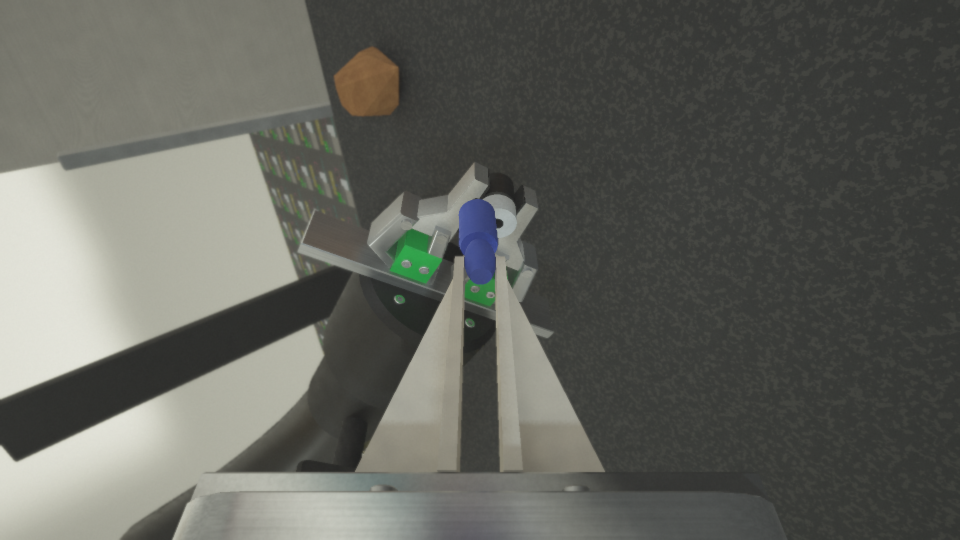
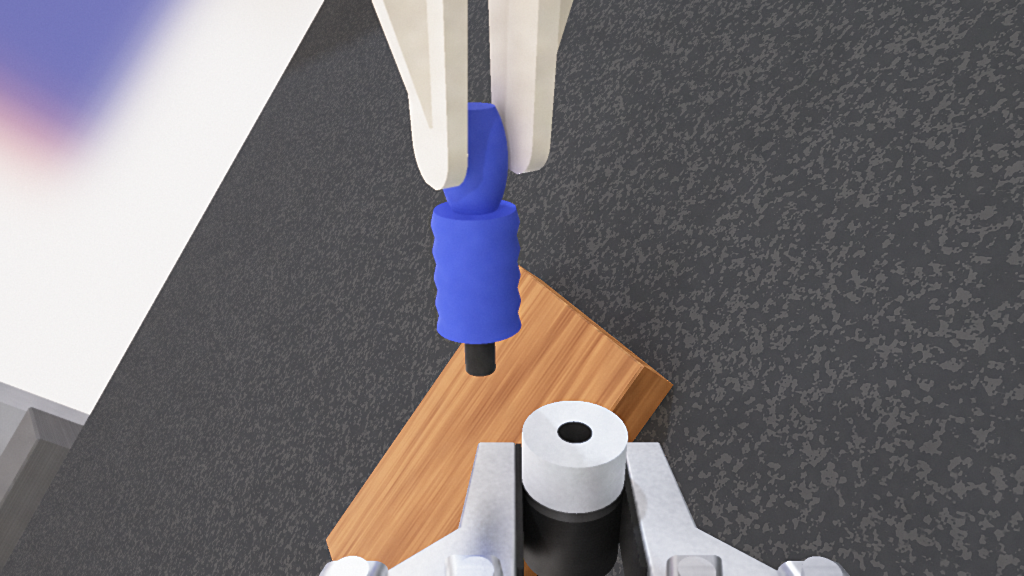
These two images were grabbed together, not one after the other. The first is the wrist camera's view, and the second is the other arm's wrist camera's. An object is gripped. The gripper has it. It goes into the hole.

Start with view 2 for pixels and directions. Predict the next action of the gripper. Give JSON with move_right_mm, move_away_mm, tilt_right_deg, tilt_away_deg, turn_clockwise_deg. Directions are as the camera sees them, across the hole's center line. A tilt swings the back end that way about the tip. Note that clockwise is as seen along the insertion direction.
{"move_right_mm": 13.6, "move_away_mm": -7.8, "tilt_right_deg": 1, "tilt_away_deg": -7, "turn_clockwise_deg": 0}

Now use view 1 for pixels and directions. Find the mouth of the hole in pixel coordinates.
[497, 223]

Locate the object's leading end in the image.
[476, 203]

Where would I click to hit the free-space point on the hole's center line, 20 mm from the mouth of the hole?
[498, 262]

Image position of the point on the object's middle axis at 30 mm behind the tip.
[479, 258]

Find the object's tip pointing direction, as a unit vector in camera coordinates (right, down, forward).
[-0.04, -0.65, 0.76]

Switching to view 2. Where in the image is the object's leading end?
[480, 369]

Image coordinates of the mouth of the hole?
[574, 432]

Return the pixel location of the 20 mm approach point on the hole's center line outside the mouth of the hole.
[580, 308]

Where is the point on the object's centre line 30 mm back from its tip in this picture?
[473, 167]

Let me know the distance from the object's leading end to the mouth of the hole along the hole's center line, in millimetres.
5.1 mm

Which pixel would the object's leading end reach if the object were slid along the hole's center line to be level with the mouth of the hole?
[481, 397]

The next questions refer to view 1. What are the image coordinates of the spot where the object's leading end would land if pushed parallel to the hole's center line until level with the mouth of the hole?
[476, 194]

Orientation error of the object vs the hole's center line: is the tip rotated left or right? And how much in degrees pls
left, 2.6°

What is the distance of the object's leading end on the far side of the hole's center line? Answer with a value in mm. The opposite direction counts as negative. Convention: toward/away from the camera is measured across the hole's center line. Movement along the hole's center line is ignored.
-13.8

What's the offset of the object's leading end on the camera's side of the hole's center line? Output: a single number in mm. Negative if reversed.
13.8
